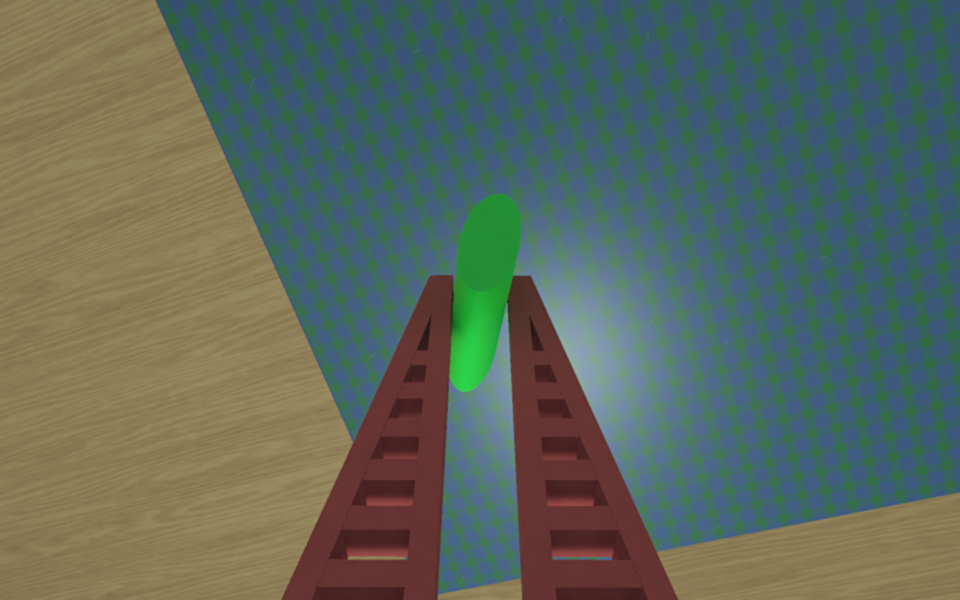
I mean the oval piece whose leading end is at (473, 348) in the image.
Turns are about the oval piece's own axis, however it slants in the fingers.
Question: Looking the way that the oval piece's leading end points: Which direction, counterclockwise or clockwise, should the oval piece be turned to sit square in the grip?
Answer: counterclockwise
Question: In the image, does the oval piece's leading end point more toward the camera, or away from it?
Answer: away
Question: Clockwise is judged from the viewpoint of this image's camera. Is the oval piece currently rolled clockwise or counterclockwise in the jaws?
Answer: clockwise
